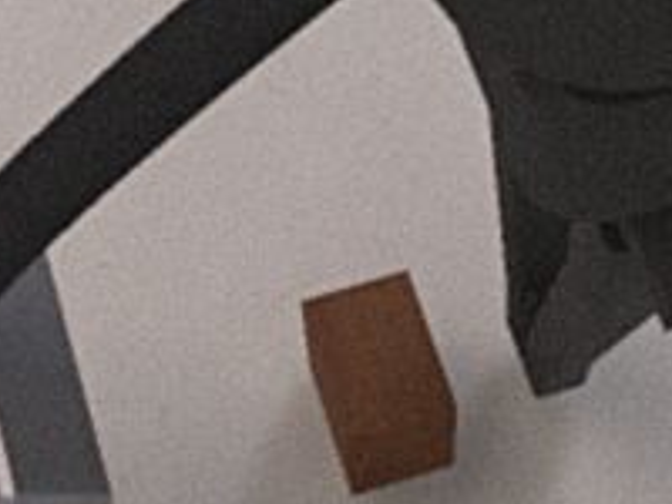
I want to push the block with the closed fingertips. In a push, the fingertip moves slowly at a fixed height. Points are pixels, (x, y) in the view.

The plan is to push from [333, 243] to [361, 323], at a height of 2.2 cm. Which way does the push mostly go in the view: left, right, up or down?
down

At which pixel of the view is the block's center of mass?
[379, 385]

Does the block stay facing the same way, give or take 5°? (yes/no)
yes
